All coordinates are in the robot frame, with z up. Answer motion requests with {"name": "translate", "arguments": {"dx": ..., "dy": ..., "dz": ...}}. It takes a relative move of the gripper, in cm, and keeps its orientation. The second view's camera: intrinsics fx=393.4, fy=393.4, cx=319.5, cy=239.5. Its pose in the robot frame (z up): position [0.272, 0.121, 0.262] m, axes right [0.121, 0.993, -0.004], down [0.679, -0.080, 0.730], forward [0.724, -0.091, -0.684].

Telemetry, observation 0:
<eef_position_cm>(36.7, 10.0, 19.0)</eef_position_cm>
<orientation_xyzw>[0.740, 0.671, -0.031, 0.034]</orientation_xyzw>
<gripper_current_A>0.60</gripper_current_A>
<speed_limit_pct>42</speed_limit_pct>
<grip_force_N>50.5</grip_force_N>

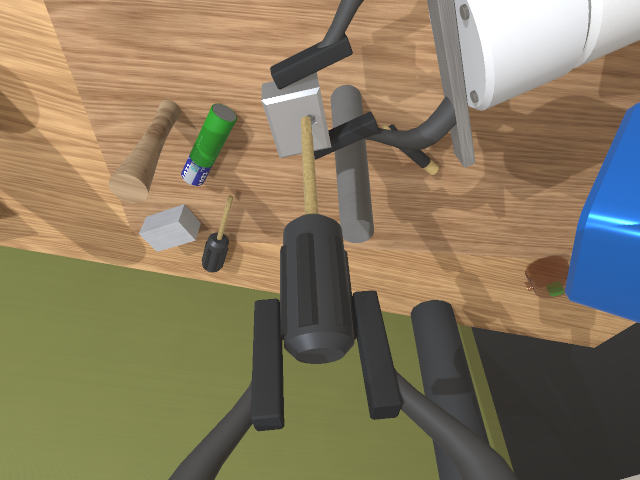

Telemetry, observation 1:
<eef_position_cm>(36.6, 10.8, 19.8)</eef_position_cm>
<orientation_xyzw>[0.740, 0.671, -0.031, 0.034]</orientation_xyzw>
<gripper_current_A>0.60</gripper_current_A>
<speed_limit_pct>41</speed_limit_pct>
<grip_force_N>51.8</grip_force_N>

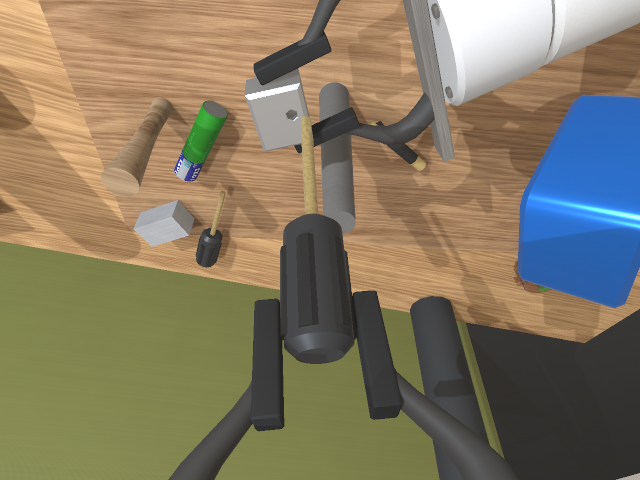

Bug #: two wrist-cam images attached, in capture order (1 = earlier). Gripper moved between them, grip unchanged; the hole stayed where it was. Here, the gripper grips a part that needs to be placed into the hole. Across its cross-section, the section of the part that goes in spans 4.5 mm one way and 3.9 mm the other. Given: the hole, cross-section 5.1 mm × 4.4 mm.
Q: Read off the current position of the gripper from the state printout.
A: (36.6, 10.8, 19.8)
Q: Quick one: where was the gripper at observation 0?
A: (36.7, 10.0, 19.0)
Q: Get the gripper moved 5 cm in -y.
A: {"name": "translate", "arguments": {"dx": 0.0, "dy": -5.0, "dz": 0.0}}
